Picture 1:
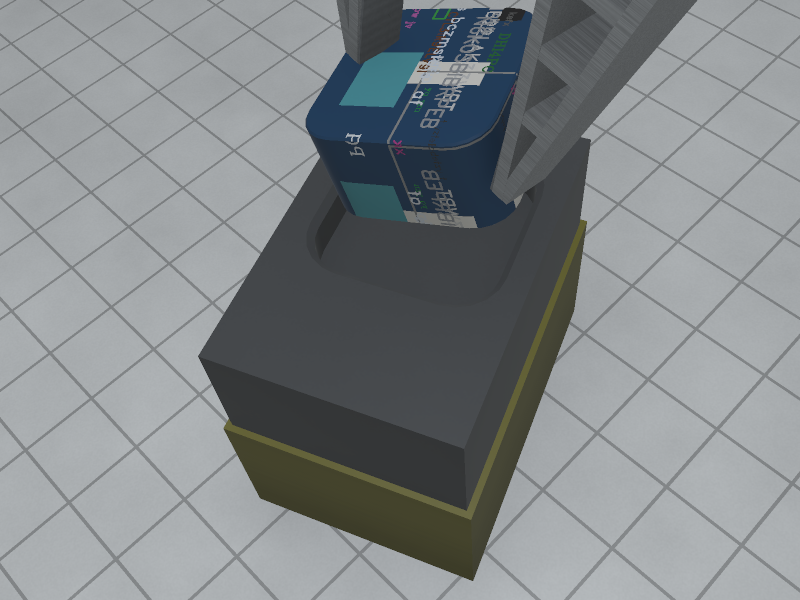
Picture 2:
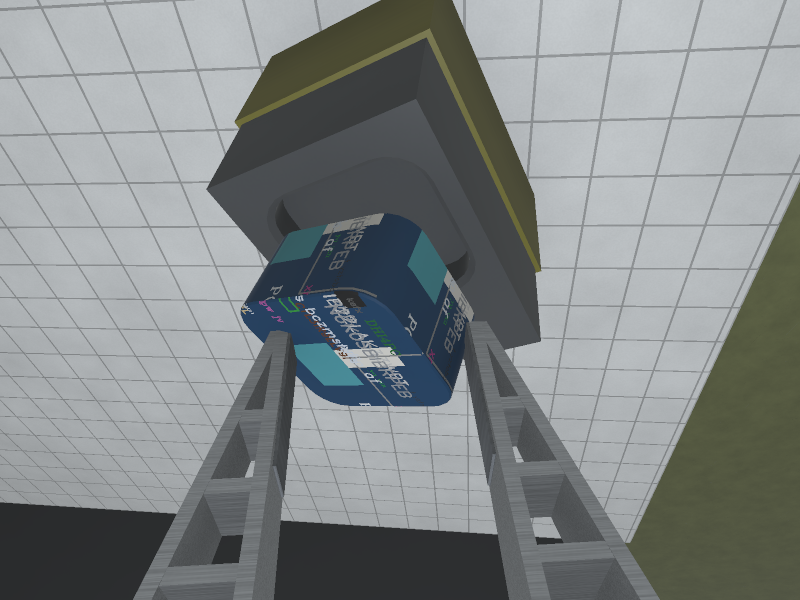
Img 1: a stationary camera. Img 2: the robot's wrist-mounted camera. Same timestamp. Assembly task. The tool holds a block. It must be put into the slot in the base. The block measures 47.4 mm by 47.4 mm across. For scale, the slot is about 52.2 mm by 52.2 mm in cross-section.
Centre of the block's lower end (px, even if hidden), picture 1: (449, 154)
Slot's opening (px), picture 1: (426, 209)
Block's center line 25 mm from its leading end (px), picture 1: (422, 76)
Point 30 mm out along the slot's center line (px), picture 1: (419, 130)
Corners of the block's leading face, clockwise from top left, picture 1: (401, 91), (563, 96), (506, 231), (333, 214)
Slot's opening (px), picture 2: (372, 245)
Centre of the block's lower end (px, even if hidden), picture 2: (378, 282)
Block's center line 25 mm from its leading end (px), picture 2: (347, 352)
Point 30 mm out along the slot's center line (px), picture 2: (358, 315)
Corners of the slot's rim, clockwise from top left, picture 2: (258, 210), (409, 151), (480, 279), (345, 317)
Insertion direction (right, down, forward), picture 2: [0.10, -0.72, 0.69]
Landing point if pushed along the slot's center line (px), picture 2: (387, 234)
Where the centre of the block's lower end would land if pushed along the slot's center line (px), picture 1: (451, 208)

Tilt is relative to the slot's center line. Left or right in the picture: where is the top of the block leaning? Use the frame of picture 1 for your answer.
Left

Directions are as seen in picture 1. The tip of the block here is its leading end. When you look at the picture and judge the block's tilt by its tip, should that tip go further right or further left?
The tip should go further left.

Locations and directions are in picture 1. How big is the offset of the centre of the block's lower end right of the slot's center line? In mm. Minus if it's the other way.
6.9

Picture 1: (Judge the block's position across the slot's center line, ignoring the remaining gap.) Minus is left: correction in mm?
-6.9 mm

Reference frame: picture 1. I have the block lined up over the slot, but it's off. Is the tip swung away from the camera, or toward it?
Toward the camera.

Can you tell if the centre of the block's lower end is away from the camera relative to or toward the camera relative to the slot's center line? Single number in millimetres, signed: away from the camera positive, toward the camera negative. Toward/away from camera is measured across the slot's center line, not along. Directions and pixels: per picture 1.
-0.5

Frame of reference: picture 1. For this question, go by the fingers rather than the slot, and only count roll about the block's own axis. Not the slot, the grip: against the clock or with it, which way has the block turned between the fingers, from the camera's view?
against

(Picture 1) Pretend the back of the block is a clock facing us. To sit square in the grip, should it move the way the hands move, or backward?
It should move the way the hands move, 30°.

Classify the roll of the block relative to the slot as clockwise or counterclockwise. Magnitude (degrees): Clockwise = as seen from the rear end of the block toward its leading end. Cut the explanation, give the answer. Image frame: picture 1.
Counterclockwise, 1°

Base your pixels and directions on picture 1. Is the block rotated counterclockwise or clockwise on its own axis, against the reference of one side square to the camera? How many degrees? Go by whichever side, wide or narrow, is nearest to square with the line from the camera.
Clockwise, 33°
